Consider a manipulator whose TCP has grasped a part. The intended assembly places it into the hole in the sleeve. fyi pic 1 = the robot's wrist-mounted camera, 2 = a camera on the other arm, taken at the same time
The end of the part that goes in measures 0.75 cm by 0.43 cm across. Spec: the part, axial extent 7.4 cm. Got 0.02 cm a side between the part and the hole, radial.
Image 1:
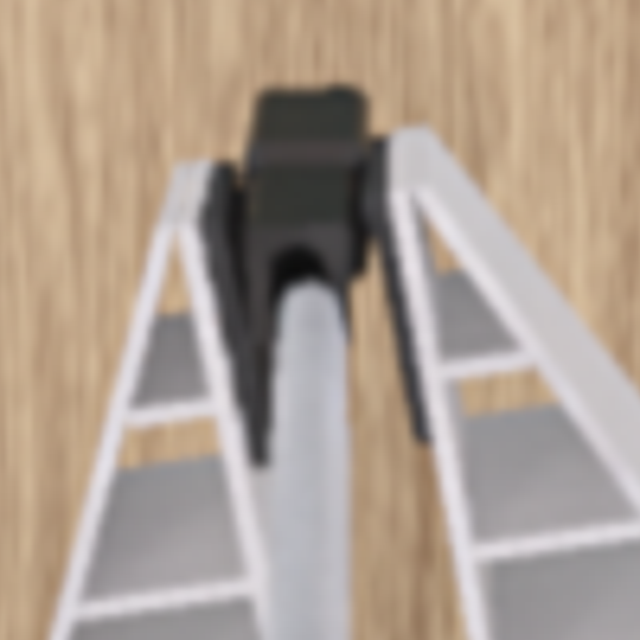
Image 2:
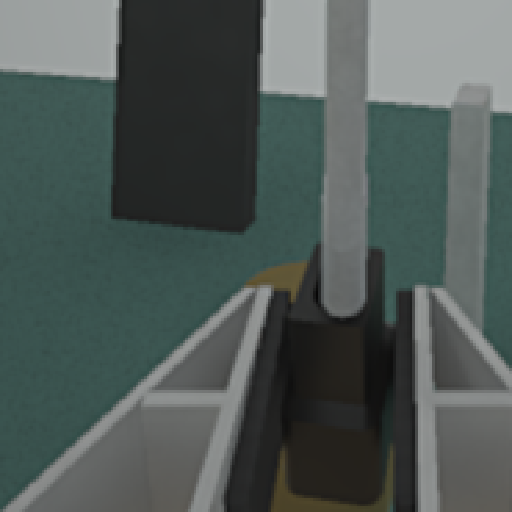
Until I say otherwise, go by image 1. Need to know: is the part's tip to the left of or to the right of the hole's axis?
right
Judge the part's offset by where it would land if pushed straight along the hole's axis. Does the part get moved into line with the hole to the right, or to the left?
left
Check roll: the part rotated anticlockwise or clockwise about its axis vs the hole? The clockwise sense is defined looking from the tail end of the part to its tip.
anticlockwise
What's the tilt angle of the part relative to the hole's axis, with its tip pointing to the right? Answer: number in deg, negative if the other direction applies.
-2
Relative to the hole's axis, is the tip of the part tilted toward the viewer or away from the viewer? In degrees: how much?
away, 1 deg
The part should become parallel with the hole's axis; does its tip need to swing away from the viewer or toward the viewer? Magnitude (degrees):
toward, 1 deg
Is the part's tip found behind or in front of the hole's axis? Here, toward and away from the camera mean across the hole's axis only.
behind
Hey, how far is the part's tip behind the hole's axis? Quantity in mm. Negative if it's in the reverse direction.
2.4
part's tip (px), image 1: (314, 324)
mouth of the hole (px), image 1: (299, 286)
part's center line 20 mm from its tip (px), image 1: (311, 482)
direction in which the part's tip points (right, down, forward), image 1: [-0.06, -0.34, 0.94]
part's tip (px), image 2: (344, 289)
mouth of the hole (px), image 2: (338, 281)
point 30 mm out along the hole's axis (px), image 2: (328, 26)
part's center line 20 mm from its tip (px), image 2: (347, 118)
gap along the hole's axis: 1.5 mm
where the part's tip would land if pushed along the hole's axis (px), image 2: (344, 301)
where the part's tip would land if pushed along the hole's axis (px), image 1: (315, 313)
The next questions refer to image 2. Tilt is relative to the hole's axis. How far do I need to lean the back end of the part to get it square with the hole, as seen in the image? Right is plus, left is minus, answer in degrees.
-2°
